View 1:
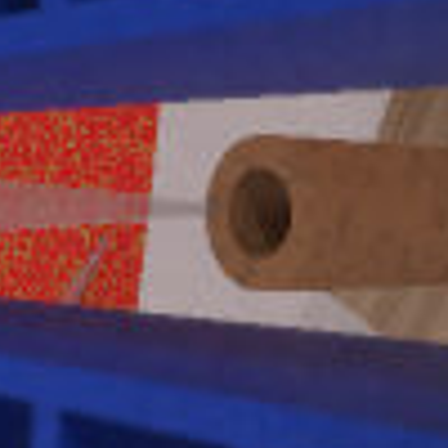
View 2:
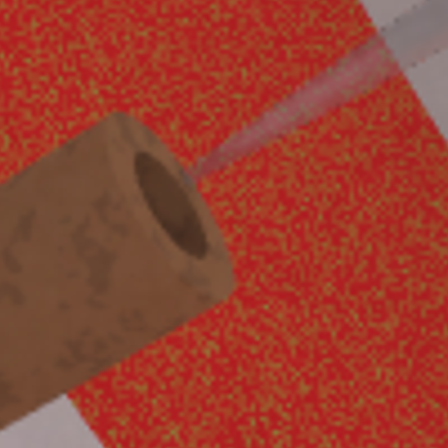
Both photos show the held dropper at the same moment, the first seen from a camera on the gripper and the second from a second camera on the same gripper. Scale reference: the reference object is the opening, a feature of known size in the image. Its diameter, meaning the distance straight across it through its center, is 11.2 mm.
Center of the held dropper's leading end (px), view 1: [214, 209]
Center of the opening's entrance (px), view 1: [259, 213]
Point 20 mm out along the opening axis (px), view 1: [148, 210]
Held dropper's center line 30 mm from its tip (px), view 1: [41, 206]
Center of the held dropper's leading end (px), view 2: [186, 178]
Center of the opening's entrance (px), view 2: [170, 205]
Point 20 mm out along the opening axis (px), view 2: [349, 94]
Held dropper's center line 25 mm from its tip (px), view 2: [399, 46]
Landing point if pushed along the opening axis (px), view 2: [185, 179]
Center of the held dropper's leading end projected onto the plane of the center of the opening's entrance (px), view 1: [214, 209]
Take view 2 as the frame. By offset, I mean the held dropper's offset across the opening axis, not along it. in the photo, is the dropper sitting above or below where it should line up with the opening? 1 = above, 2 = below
1
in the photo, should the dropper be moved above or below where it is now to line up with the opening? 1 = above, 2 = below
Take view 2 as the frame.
2
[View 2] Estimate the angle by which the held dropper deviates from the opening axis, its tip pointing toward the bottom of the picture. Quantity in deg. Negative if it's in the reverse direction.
0.0
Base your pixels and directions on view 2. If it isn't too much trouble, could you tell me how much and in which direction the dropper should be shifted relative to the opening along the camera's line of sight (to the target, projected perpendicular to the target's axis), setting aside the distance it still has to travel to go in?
7.9 mm toward the camera
